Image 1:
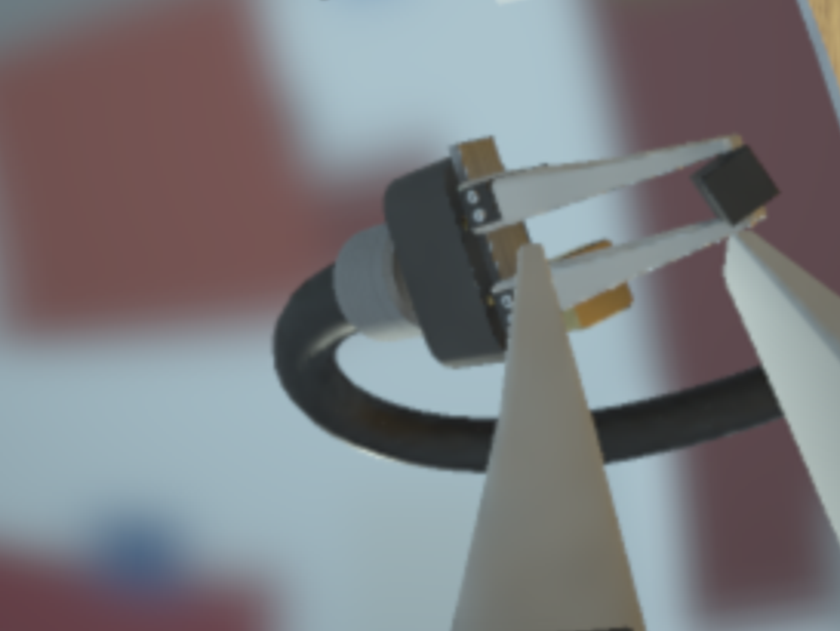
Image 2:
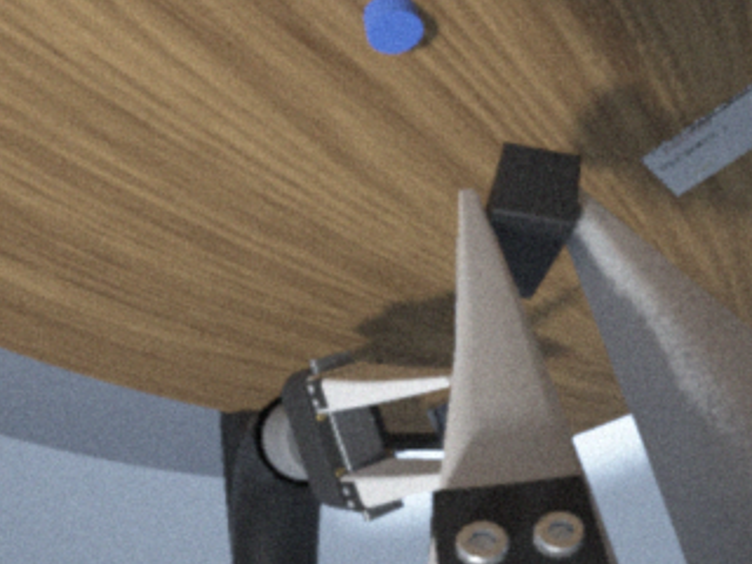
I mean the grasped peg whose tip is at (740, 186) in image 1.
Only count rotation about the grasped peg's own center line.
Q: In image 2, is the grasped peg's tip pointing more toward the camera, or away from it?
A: away
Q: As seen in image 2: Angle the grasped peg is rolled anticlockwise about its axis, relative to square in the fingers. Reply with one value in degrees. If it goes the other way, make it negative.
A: -15
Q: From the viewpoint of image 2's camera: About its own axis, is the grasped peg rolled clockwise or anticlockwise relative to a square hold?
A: clockwise
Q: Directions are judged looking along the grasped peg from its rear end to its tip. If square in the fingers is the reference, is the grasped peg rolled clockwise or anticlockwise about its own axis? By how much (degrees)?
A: clockwise, 15°
